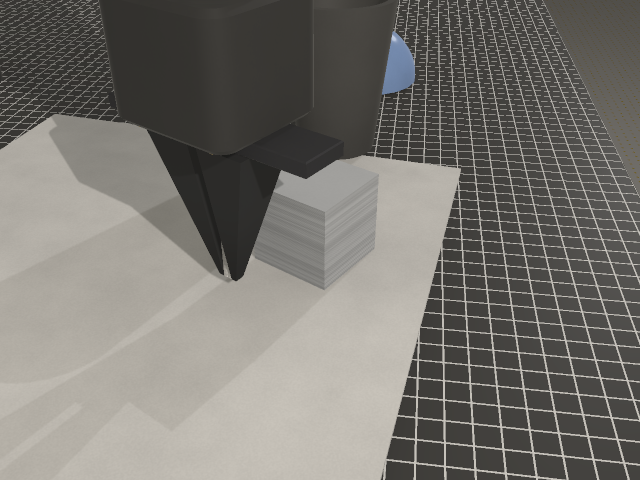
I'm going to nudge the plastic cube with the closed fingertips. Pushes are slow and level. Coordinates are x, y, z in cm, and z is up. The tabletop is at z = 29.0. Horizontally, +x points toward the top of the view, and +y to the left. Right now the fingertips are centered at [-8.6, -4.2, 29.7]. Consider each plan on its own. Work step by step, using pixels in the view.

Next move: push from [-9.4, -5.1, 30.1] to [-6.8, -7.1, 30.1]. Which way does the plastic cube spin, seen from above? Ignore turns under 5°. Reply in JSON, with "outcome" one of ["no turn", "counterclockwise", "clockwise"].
Center of mass: [315, 217]
Path: [251, 279] to [303, 241]
The line of the push goes through the center of mass.
That leaves almost no lever to turn it.
Answer: {"outcome": "no turn"}

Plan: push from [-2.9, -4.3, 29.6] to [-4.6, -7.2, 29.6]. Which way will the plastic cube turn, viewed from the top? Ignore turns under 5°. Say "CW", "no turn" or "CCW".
Center of mass: [315, 217]
Path: [248, 204] to [307, 223]
Looking along the push, its line passes 1.1 cm left of the center of mass.
Pushing on the left turns it clockwise.
Answer: CW

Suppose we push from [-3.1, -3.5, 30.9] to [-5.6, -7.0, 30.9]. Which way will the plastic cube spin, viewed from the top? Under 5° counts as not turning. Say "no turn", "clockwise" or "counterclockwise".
Center of mass: [315, 217]
Path: [228, 182] to [301, 211]
The line of the push goes through the center of mass.
That leaves almost no lever to turn it.
Answer: no turn

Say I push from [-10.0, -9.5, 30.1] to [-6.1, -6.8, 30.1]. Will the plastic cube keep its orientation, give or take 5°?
Center of mass: [315, 217]
Path: [365, 287] to [297, 232]
Looking along the push, its line passes 0.7 cm left of the center of mass.
Pushing on the left turns it clockwise.
Answer: No

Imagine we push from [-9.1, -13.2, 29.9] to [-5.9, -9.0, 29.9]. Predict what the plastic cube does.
Center of mass: [315, 217]
Path: [456, 277] to [348, 233]
Looking along the push, its line passes 1.0 cm right of the center of mass.
Pushing on the right turns it counterclockwise.
Answer: It slides, and turns counterclockwise by about 10° (seen from above).

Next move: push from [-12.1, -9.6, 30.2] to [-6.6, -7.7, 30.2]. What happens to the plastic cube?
Center of mass: [315, 217]
Path: [371, 322] to [318, 237]
The line of the push goes through the center of mass.
The fingertip meets that side 34° from head-on, so it slides along it, and the force ends up left of the center of mass.
That turns it clockwise.
Answer: It slides, and turns clockwise by about 10° (seen from above).
